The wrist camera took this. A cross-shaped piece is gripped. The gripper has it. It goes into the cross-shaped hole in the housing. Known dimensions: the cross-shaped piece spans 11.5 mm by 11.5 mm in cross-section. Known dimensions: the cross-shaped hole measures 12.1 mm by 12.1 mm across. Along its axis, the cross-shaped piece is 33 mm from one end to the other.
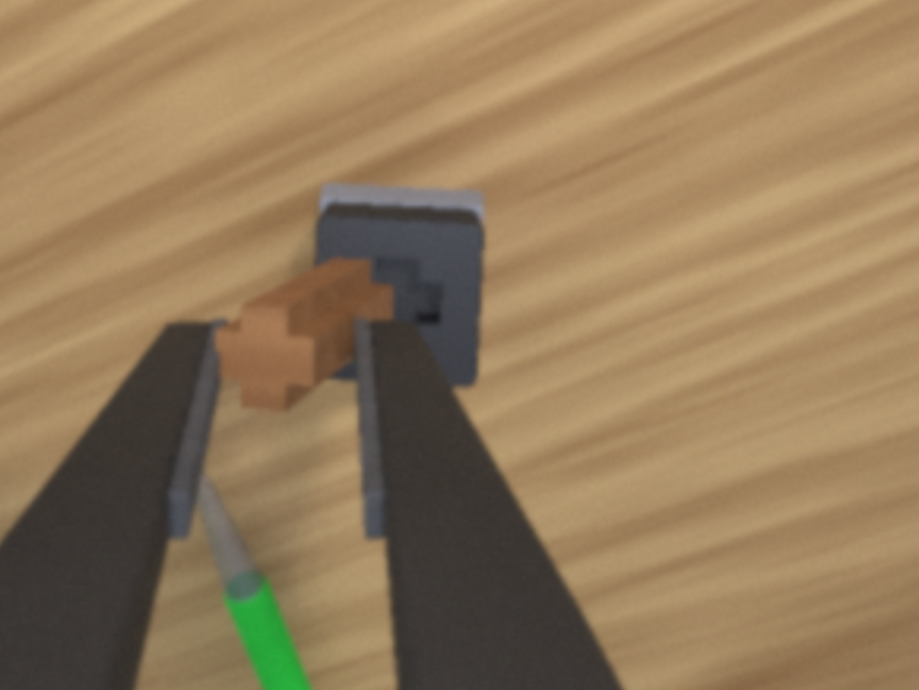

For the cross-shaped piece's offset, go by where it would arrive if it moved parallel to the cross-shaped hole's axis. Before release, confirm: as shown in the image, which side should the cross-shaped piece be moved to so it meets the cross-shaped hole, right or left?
Right

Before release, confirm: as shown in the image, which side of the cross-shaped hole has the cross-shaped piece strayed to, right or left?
Left

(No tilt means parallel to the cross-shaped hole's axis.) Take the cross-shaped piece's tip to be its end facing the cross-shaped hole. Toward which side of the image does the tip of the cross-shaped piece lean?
Right

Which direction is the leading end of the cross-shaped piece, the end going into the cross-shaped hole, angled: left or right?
right
